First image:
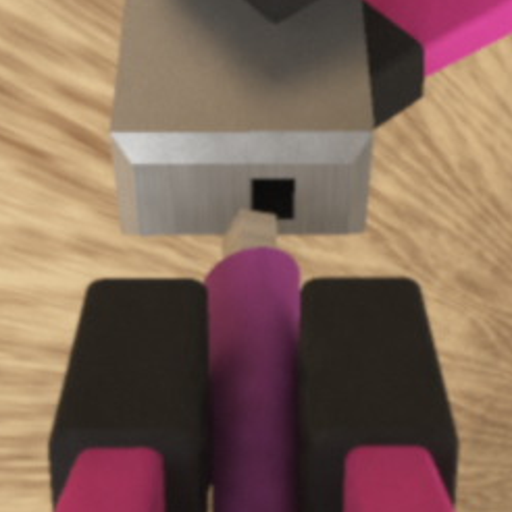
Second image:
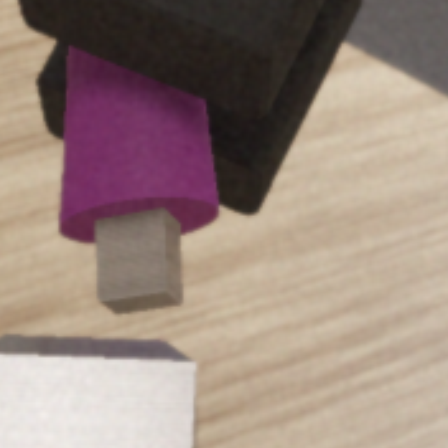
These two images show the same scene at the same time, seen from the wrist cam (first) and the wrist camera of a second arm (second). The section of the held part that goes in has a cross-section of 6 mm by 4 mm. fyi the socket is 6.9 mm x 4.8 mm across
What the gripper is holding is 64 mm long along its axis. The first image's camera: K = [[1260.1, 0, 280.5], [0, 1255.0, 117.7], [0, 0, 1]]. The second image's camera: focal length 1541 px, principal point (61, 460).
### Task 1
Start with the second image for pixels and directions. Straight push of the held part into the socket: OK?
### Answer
No. Swing the held part's tail end 5 degrees right, pivoting on its leading end. Twist it 18 degrees counterclockwise, as seen from its tail end. Move the held part 3 mm left and 2 mm to the near side. Then push it straight in.
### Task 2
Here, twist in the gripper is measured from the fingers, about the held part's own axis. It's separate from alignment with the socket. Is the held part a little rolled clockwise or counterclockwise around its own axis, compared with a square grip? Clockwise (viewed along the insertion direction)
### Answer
Clockwise
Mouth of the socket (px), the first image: (272, 199)
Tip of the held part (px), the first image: (248, 227)
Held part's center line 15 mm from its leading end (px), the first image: (251, 353)
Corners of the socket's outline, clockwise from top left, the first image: (251, 178), (295, 178), (294, 220), (251, 220)
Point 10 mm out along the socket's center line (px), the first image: (274, 270)
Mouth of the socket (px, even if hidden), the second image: (94, 371)
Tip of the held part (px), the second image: (140, 303)
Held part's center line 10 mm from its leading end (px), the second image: (136, 190)
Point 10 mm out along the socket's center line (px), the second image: (102, 254)
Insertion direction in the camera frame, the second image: [-0.07, 0.97, -0.24]
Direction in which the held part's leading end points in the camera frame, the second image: [0.02, 0.97, -0.23]
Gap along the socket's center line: 7 mm
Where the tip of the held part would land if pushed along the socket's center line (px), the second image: (135, 382)
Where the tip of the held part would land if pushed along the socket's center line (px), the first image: (248, 180)
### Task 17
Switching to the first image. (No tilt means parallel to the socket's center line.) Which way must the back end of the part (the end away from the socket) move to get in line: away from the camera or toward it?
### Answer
Toward it
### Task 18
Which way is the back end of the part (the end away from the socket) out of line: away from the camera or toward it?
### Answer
Away from the camera
